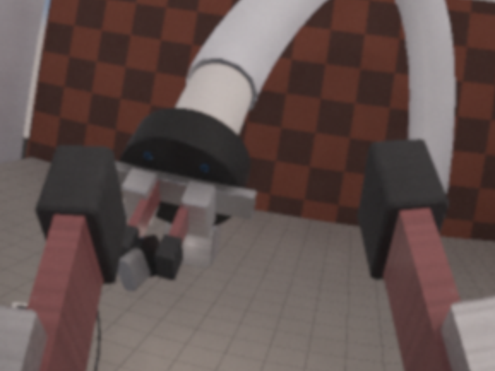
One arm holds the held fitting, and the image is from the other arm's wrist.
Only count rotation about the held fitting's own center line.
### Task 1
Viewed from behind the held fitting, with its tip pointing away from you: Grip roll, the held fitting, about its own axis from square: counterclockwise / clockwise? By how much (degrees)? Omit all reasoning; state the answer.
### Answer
27.8° clockwise
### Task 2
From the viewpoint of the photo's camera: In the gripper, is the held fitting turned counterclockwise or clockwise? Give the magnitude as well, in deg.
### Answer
27.8° counterclockwise
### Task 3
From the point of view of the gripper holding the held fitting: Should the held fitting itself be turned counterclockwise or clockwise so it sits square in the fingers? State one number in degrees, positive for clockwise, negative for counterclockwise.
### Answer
-27.8
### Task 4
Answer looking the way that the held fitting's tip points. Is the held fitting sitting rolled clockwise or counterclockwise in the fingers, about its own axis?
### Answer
Clockwise
